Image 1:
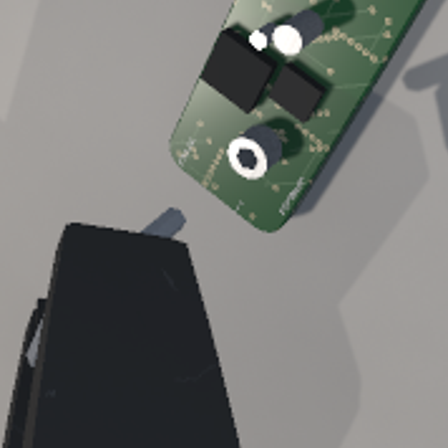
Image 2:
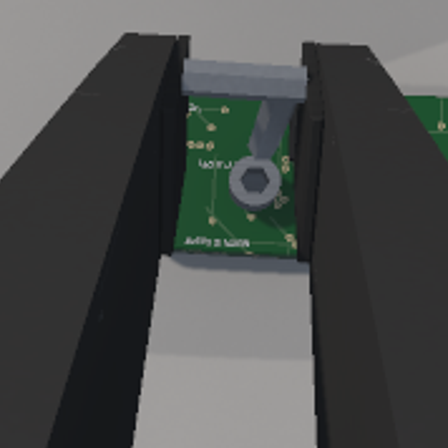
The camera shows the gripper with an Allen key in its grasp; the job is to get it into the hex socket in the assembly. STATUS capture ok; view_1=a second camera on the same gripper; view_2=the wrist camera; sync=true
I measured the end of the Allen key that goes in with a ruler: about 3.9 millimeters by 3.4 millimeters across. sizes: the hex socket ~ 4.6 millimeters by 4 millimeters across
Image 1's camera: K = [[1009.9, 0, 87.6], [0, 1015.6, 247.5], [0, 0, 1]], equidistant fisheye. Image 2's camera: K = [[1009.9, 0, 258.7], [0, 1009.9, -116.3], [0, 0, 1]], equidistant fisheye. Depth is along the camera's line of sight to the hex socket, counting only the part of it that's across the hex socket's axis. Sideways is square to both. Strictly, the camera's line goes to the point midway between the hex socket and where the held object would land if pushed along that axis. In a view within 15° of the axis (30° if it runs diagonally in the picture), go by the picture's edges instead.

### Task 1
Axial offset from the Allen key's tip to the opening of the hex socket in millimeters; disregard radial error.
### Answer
21.7 mm
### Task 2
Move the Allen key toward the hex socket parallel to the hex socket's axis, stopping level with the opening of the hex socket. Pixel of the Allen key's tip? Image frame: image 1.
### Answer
[246, 157]
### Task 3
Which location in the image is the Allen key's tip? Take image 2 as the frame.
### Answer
[262, 147]
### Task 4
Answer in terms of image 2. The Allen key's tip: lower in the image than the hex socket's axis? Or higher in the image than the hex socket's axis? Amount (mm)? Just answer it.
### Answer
higher, 0.3 mm
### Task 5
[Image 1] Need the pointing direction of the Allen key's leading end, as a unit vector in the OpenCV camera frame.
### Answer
[0.60, -0.48, 0.64]
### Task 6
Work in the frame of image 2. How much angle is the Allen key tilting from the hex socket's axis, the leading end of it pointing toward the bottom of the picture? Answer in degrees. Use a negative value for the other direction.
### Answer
-0.1
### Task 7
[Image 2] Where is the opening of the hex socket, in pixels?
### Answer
[255, 180]
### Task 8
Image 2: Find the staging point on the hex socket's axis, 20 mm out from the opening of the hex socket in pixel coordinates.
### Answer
[261, 152]
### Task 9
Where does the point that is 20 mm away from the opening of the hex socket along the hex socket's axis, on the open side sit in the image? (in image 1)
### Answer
[184, 213]
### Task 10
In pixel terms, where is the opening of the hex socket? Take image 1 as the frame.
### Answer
[247, 158]
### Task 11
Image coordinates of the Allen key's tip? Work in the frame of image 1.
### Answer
[176, 217]
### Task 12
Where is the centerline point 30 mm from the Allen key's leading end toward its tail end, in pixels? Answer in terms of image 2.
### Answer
[286, 84]
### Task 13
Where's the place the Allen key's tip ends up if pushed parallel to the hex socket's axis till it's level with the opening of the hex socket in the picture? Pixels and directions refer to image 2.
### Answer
[255, 178]
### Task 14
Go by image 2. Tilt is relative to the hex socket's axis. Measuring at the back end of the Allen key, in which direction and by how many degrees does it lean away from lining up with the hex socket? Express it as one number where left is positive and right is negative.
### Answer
-1.6°
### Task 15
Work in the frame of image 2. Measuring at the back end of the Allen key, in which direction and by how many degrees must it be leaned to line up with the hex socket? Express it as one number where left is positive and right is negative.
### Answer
+1.6°
